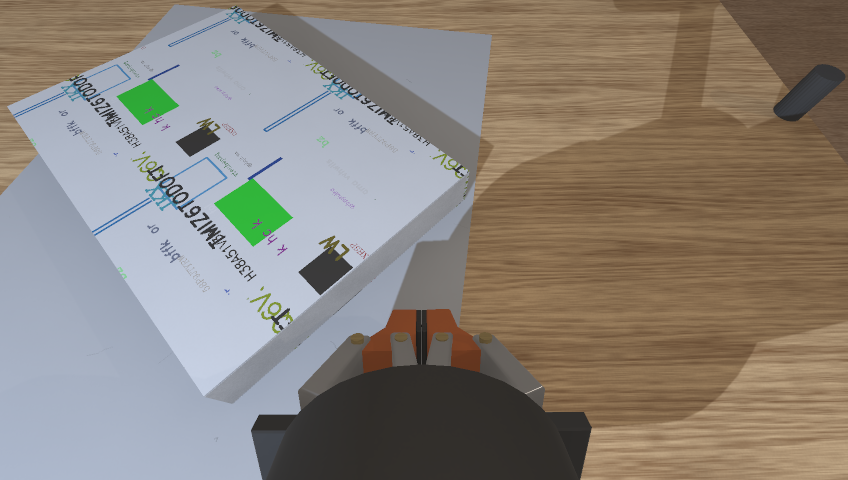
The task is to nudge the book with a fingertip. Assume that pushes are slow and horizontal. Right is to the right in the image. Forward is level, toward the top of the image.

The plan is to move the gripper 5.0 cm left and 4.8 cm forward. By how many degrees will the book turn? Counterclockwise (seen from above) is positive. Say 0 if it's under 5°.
0
